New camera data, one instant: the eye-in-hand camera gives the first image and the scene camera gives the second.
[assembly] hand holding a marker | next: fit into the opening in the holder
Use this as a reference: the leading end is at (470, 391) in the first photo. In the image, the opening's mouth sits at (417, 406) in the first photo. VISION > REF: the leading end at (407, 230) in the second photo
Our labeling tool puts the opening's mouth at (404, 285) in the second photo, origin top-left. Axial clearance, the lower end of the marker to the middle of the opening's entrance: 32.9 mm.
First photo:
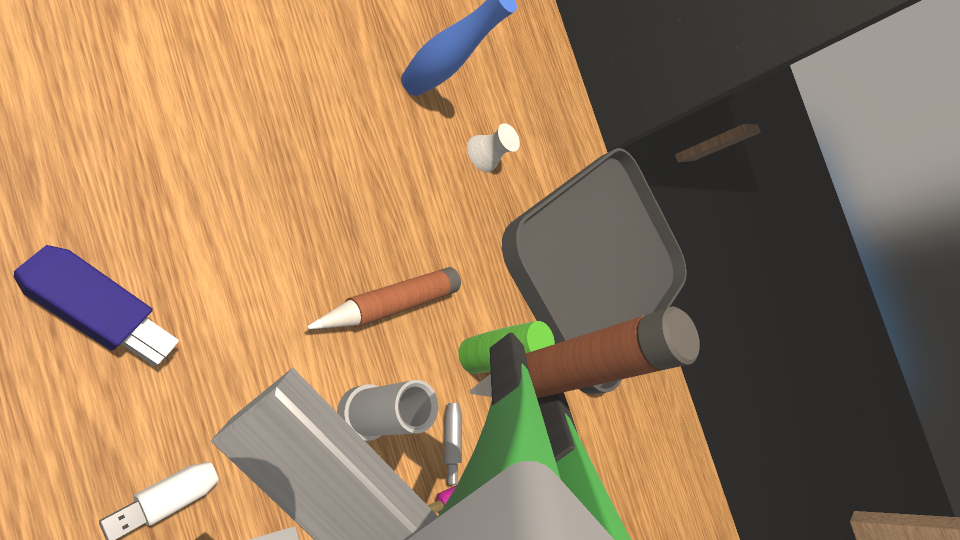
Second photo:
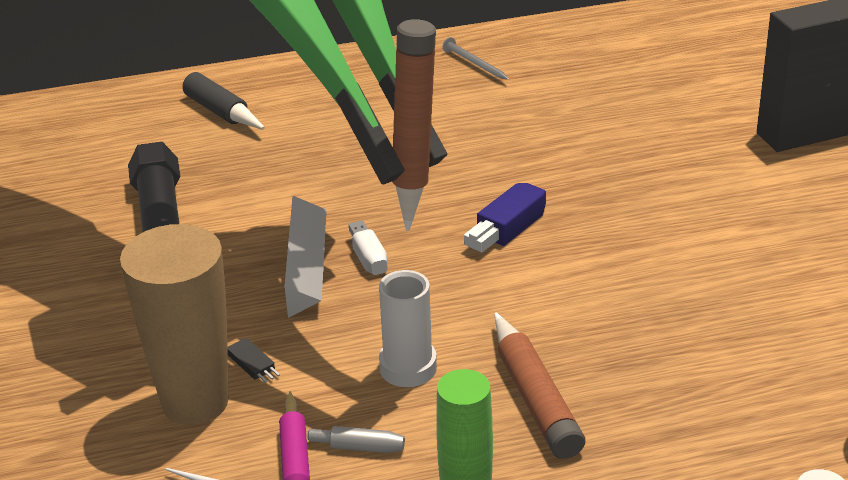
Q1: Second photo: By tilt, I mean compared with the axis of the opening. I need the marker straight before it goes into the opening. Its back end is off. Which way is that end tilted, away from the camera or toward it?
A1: Away from the camera.
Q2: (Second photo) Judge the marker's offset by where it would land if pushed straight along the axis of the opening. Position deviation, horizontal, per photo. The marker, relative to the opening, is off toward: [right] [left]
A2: Right
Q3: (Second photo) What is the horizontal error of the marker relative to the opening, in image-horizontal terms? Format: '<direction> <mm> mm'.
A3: right 3 mm
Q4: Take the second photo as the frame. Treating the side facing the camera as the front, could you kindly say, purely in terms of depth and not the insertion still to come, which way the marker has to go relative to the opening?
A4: Toward the back
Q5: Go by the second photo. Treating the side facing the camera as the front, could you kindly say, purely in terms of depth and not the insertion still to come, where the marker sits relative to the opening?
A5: In front of it
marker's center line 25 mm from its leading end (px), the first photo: (511, 381)
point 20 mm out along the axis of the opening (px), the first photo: (445, 402)
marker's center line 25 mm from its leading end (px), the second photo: (409, 180)
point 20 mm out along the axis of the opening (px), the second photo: (402, 249)
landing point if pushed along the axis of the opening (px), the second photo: (410, 289)
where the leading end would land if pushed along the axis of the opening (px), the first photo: (423, 398)
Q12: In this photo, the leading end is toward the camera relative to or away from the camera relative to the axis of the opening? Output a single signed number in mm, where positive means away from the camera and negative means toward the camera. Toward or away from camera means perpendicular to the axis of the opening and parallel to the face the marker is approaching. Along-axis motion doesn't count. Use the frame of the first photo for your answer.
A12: 3
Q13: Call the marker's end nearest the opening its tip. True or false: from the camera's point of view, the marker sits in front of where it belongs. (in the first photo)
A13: False
